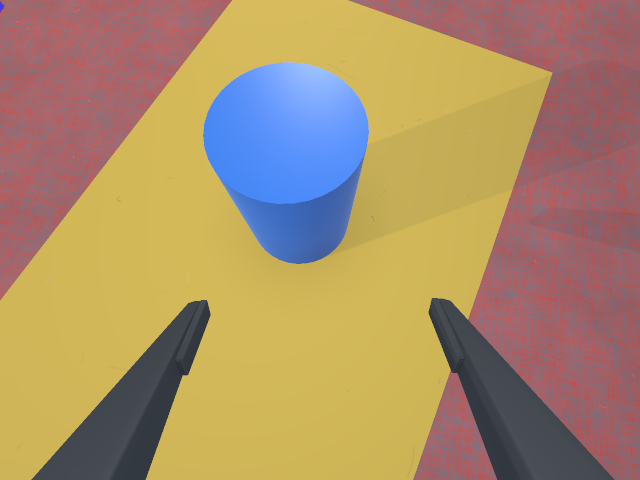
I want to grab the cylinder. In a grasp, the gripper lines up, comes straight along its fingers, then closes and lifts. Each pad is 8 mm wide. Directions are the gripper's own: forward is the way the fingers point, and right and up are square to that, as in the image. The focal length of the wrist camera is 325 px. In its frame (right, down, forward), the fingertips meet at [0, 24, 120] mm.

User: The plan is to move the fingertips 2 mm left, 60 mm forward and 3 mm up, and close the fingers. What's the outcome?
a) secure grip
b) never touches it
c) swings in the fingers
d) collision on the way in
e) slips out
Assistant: e

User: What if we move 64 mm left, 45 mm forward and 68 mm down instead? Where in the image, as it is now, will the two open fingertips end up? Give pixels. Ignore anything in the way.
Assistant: [143, 336] and [279, 335]

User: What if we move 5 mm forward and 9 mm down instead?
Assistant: [216, 314] and [422, 312]

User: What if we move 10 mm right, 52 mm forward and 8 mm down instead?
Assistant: [259, 246] and [416, 245]

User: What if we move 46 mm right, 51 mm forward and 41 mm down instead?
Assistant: [328, 295] and [470, 293]

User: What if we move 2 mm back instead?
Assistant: [207, 311] and [431, 309]

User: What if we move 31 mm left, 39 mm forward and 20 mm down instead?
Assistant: [177, 281] and [338, 280]

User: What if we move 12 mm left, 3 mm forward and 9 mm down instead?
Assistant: [184, 317] and [391, 315]

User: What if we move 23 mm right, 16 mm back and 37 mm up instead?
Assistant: [252, 248] and [558, 246]
